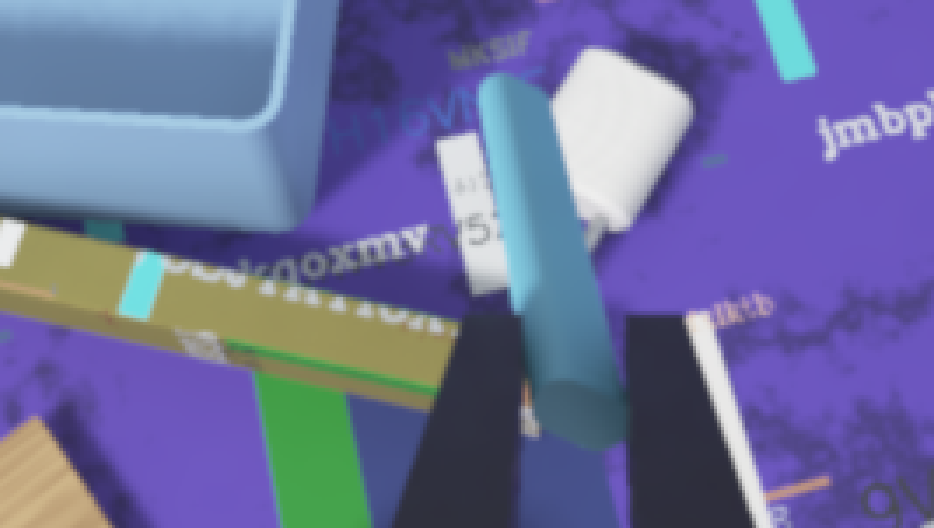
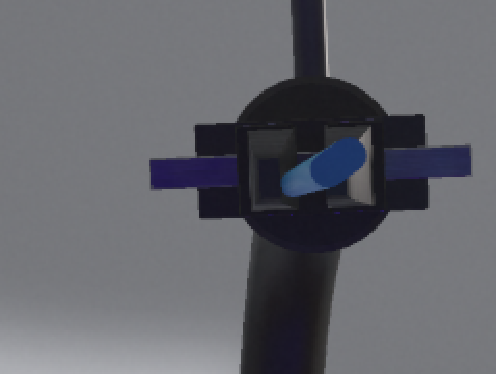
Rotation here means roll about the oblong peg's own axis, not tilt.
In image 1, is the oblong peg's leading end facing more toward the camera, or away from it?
Away

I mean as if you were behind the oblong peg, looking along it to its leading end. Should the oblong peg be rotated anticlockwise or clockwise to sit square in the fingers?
Anticlockwise

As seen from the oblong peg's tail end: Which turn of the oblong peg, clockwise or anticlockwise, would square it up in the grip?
Anticlockwise
